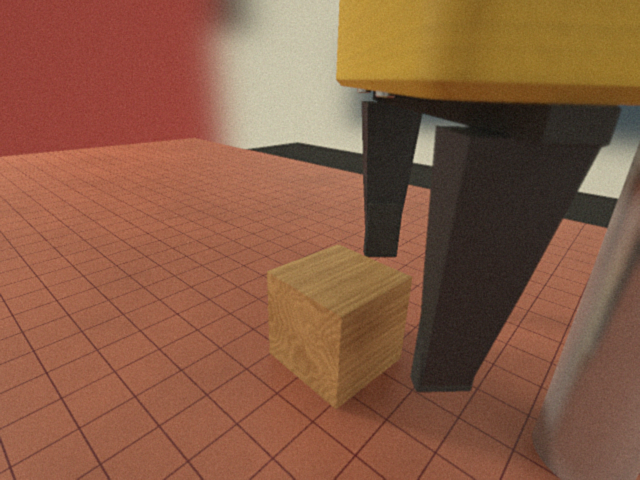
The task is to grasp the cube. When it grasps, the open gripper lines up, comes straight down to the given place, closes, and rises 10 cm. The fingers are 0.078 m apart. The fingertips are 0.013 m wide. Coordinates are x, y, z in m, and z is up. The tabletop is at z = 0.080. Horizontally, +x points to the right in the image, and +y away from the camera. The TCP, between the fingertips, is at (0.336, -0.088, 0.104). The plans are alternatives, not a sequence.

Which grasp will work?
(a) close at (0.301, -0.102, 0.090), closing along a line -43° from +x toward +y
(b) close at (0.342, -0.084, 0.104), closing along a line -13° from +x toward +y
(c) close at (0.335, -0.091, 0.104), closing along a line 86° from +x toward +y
(a)

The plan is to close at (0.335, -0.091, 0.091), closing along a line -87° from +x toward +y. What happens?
It slips out as the fingers close.

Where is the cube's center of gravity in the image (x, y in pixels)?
(337, 316)

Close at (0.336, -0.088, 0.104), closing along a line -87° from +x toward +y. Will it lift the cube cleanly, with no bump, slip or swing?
No

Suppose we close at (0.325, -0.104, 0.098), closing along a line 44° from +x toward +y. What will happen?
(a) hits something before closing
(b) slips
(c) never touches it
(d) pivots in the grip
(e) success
e

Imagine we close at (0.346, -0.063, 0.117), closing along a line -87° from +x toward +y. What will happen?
The fingers miss it, and close on air.

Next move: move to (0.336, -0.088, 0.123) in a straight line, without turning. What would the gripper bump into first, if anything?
Nothing

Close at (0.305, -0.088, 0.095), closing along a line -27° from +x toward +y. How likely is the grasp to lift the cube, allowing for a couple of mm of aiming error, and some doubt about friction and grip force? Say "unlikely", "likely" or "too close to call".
likely

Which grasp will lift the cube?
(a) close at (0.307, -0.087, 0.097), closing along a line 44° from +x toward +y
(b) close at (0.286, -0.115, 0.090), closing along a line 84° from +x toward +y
(a)
